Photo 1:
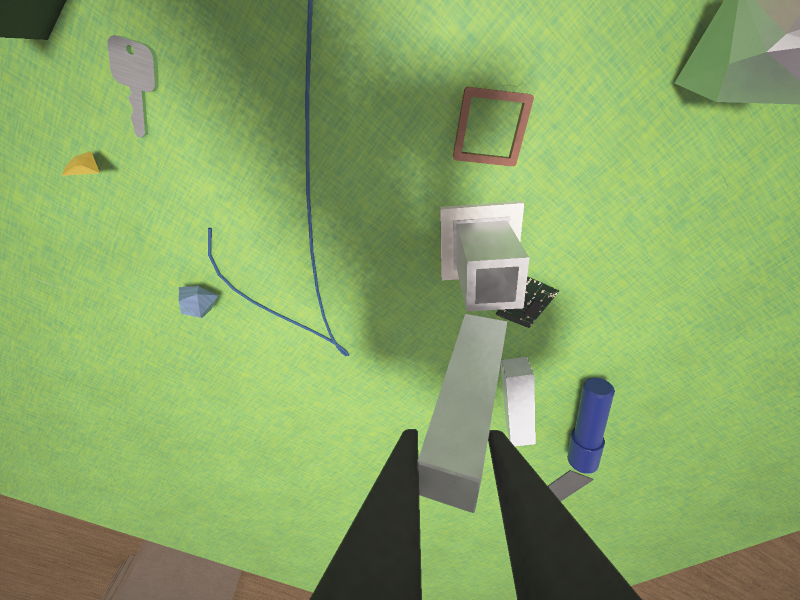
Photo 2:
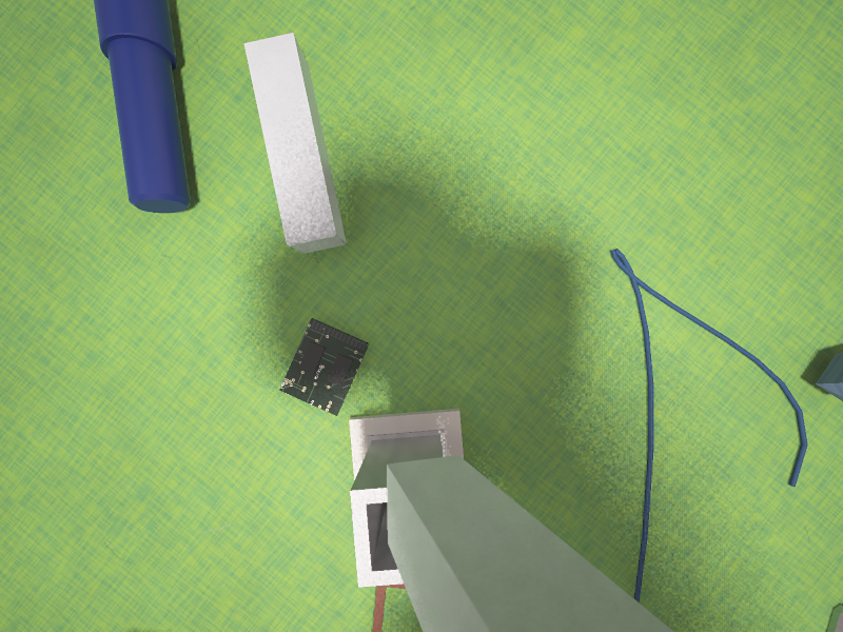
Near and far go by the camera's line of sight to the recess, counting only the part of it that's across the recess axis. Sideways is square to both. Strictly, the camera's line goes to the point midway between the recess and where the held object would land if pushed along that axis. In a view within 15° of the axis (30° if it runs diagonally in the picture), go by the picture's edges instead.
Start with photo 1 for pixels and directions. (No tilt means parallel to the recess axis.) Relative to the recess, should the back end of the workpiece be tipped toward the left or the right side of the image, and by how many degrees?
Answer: Toward the right side, 17 degrees
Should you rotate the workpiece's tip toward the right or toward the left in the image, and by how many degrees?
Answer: Toward the left, 17°
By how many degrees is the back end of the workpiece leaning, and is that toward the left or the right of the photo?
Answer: 17°, toward the left.
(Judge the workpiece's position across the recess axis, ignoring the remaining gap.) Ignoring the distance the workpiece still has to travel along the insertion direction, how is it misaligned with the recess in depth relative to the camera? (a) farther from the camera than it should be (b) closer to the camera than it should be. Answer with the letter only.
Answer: a
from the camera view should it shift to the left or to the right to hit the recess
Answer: to the right
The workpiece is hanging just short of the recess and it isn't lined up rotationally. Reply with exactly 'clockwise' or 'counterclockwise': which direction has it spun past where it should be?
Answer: clockwise
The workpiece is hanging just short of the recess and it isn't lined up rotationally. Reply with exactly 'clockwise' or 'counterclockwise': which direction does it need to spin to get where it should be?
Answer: counterclockwise
